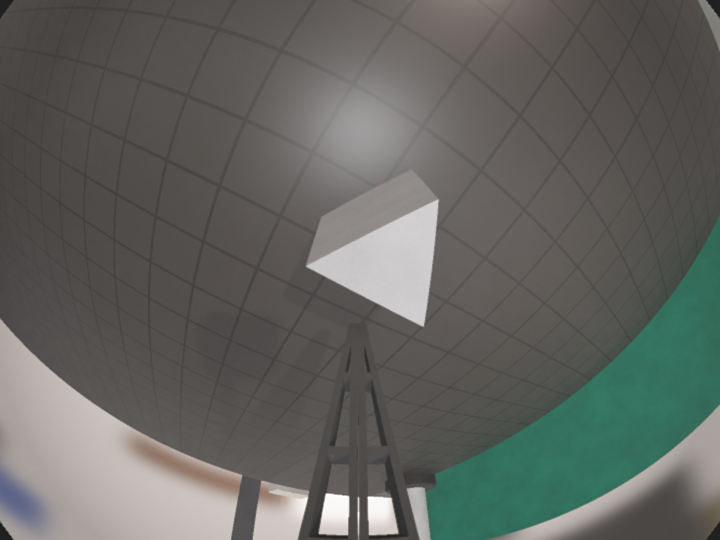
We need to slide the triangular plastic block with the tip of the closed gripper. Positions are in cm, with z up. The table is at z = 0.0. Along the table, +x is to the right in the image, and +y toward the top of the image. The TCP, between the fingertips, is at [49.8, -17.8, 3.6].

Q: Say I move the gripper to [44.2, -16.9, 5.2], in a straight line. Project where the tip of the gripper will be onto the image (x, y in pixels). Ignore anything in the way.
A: [212, 335]

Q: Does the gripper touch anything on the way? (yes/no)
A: no
